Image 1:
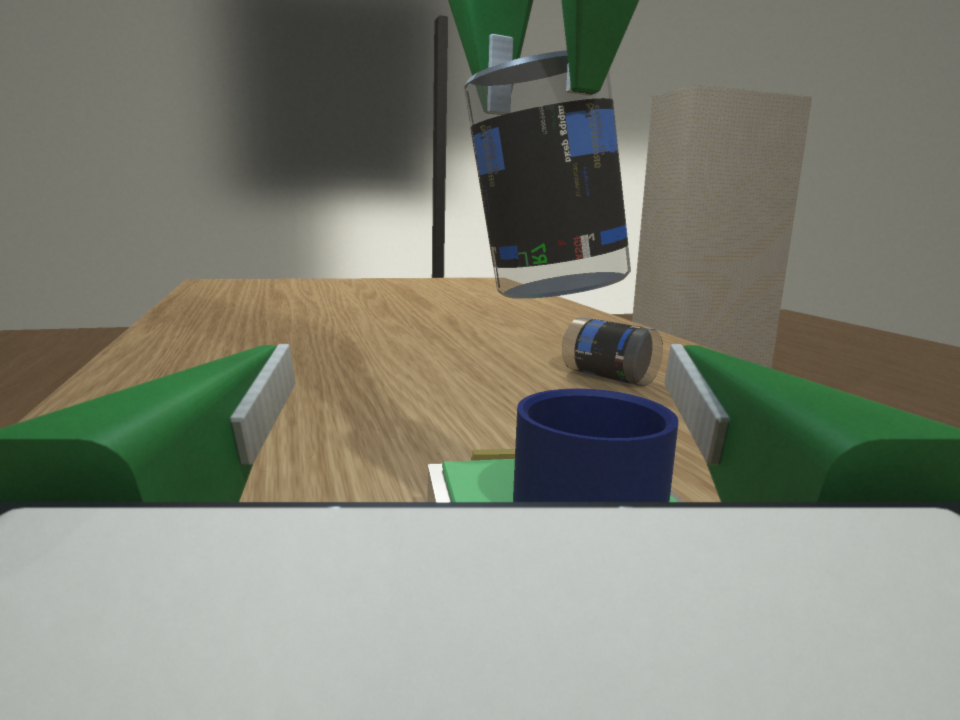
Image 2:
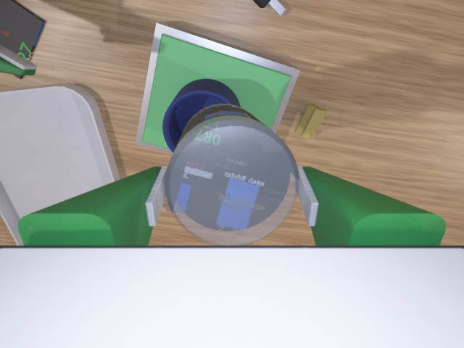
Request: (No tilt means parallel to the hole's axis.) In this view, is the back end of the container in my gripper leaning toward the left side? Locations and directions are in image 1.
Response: Yes
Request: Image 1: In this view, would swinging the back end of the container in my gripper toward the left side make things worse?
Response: Yes
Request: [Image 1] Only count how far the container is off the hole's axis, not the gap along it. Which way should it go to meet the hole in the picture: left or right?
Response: Right
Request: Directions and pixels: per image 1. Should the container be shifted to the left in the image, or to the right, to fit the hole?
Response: It should be shifted to the right.
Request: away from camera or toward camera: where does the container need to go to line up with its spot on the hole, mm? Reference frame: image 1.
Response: toward camera, 10 mm
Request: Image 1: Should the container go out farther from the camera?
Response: No
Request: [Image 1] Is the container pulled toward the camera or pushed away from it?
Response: pushed
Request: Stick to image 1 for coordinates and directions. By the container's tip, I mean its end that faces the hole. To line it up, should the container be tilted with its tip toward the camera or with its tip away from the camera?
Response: Tilt it 3° with its tip toward the camera.
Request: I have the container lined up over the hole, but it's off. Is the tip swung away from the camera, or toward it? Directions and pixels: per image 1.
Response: Away from the camera.
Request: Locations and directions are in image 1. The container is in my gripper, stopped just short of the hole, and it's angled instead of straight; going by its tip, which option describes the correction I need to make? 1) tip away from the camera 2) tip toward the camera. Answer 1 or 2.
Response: 2
